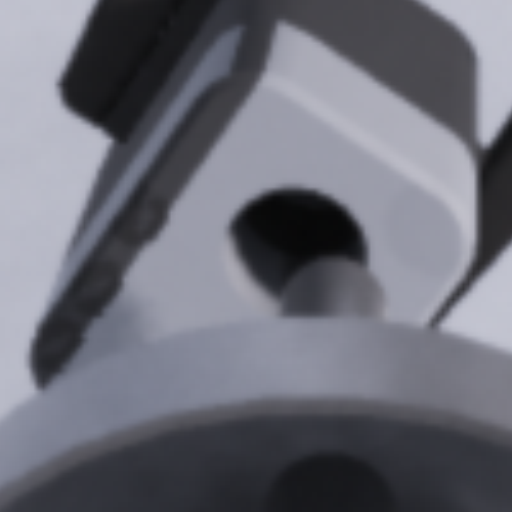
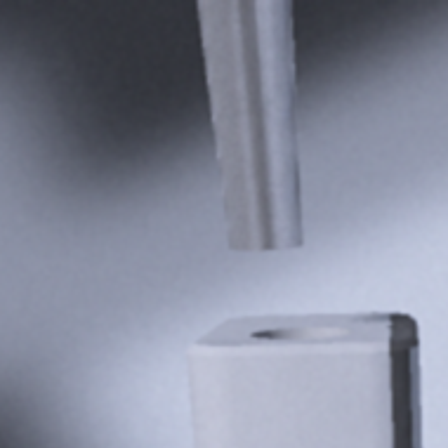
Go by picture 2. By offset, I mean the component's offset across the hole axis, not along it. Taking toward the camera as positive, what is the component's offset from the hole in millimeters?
1 mm
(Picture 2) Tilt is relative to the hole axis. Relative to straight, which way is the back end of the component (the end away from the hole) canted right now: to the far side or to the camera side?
Camera side
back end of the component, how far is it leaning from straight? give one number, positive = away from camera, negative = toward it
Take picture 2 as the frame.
-4°
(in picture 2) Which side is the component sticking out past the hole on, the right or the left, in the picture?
left
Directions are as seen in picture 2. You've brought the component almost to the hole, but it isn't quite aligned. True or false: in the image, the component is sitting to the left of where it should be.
True
